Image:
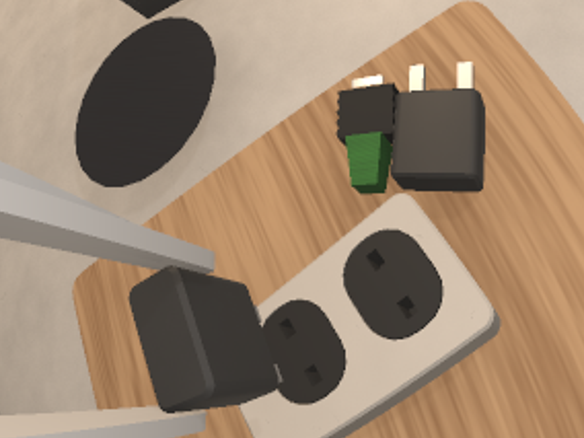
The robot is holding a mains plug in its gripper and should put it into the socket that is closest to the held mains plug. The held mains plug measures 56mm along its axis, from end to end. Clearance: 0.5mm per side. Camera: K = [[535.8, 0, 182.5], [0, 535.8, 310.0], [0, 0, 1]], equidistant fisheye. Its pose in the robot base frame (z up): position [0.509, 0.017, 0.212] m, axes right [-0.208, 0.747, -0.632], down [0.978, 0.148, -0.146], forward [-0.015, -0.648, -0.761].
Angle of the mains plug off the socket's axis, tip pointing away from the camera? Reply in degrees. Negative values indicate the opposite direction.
4
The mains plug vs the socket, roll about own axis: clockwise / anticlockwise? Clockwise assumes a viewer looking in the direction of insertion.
clockwise
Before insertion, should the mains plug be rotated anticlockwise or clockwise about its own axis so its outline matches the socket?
anticlockwise
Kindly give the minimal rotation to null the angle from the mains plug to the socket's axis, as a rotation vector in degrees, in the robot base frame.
[4, -3, 0]
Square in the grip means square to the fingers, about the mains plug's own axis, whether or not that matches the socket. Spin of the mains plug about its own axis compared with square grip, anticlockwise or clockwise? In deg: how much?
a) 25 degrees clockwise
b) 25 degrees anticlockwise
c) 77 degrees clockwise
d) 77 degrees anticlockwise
b
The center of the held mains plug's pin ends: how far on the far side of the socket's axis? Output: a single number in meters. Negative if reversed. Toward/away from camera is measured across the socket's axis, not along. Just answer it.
-0.0004
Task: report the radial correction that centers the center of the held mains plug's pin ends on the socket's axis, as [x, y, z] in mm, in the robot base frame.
[0.1, -0.4, 0.0]
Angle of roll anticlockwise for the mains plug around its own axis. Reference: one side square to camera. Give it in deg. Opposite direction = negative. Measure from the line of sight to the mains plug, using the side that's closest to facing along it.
25
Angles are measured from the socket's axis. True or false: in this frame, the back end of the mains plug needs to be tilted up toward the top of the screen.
True
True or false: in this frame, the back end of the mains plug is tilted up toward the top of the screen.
False
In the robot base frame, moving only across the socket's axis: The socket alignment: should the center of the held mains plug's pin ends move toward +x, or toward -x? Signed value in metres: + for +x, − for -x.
0.0001
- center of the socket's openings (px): (300, 351)
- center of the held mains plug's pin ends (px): (265, 345)
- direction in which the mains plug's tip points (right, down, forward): [0.59, 0.08, 0.80]
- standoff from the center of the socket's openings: 0.0274 m
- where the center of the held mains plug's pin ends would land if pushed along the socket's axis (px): (300, 351)
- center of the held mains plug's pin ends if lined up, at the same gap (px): (264, 345)
